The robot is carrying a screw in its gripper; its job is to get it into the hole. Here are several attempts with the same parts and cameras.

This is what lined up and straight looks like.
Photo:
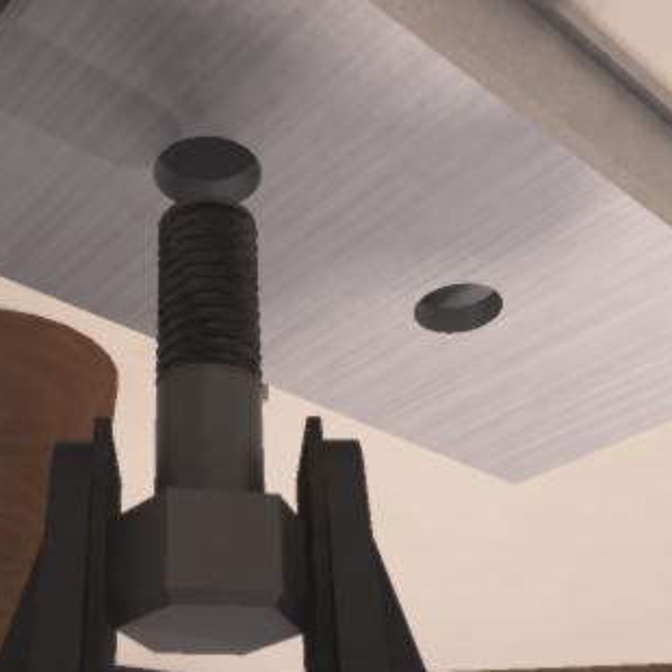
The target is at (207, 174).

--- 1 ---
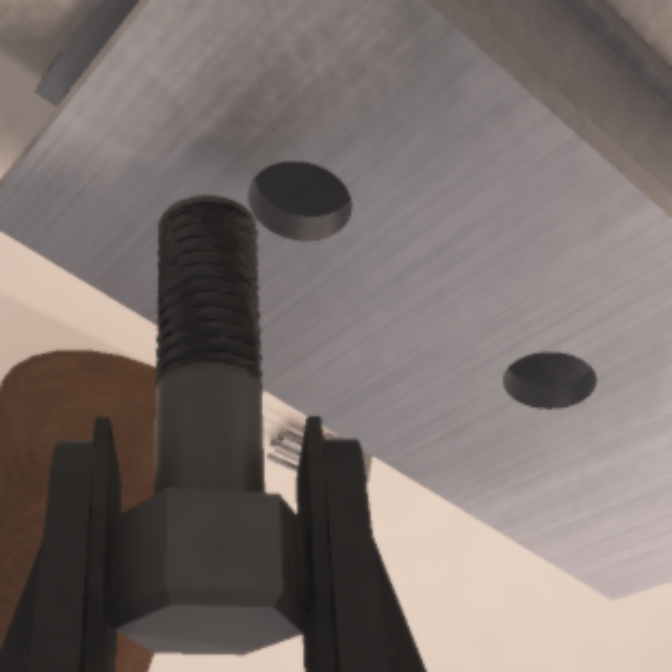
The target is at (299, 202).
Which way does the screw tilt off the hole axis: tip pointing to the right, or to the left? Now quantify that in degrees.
Left, 12.3°
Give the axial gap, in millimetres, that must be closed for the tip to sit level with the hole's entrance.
9 mm

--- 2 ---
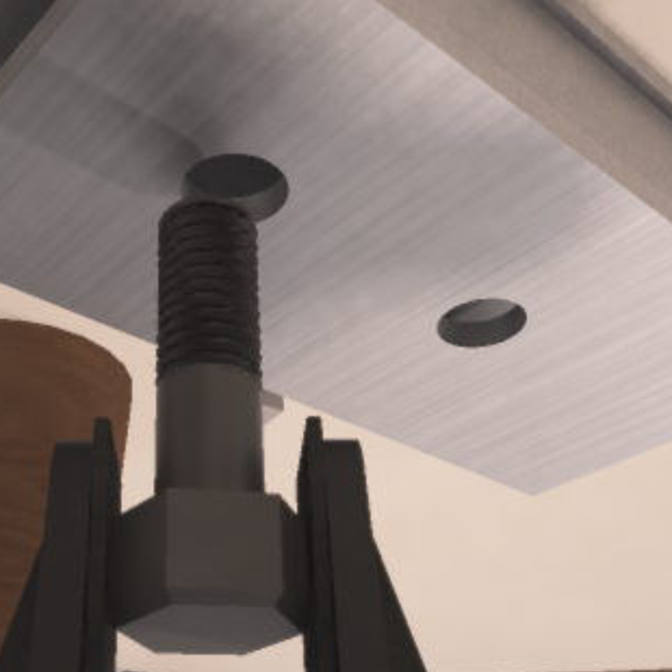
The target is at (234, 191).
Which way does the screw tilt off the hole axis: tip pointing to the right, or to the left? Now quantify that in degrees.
0.0°
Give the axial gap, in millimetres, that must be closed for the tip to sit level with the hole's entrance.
5 mm

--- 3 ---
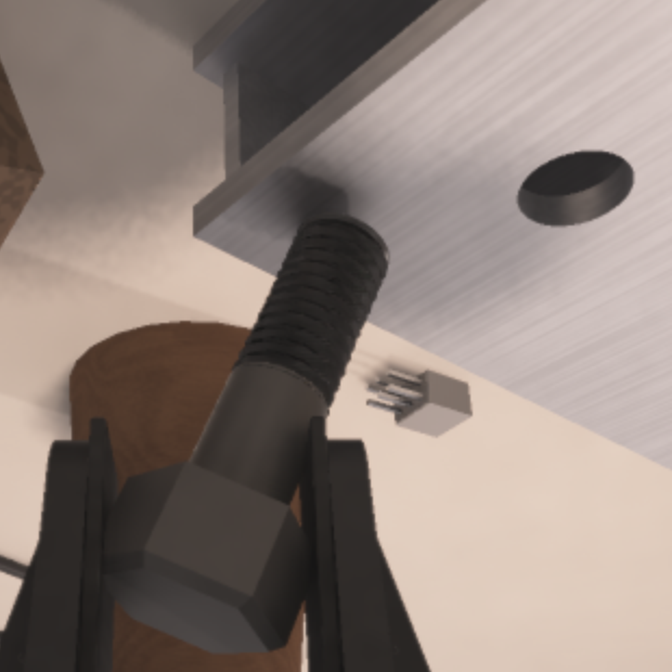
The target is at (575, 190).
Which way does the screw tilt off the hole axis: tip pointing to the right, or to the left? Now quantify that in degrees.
Right, 21.1°
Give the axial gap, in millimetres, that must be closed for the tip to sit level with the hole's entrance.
2 mm

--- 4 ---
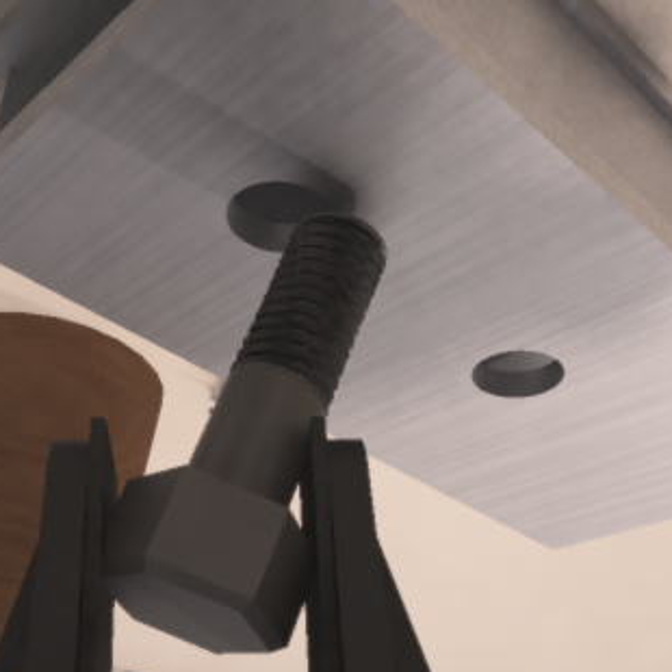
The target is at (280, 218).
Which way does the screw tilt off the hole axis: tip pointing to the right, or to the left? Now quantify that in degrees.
Right, 15.6°
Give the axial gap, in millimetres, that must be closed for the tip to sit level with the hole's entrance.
2 mm

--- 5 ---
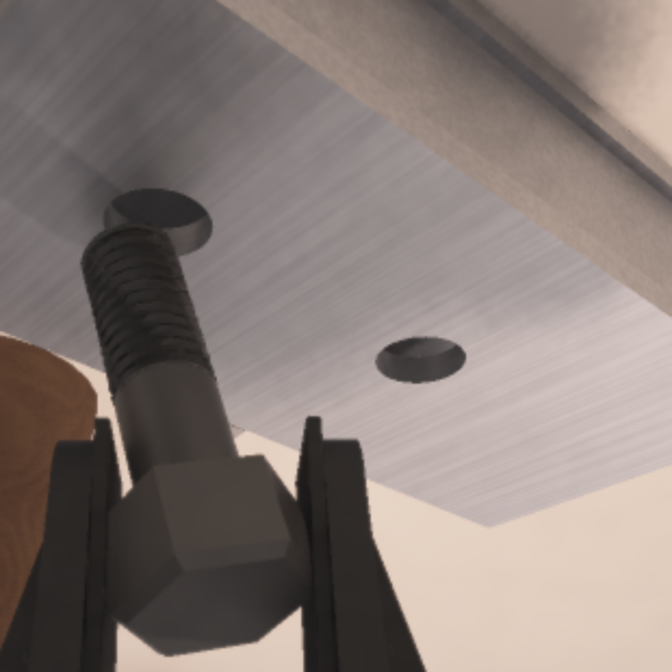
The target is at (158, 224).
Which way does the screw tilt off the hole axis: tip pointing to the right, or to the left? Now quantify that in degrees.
Left, 14.0°
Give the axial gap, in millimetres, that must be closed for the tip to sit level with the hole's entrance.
3 mm

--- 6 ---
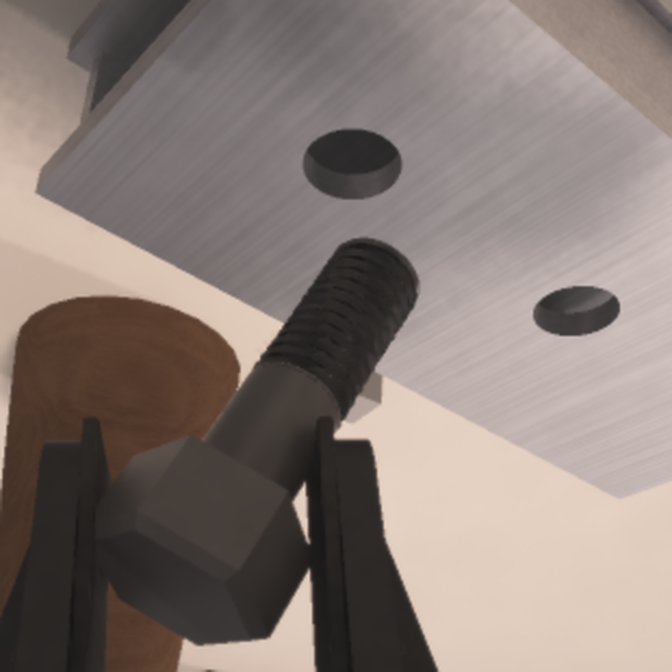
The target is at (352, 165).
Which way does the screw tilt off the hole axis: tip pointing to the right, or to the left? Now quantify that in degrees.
Right, 22.9°
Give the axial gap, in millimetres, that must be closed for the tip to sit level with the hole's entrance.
20 mm

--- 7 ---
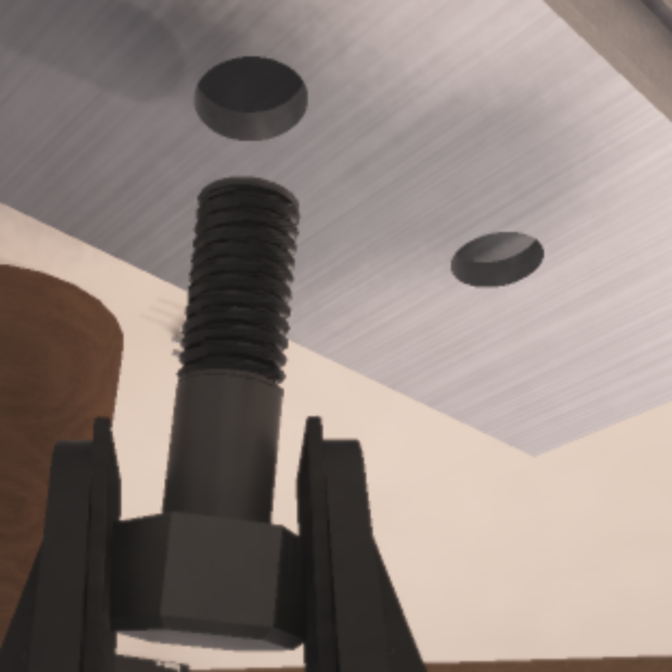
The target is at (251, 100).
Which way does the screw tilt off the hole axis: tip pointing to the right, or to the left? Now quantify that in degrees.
Right, 6.9°
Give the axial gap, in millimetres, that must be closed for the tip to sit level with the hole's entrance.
11 mm
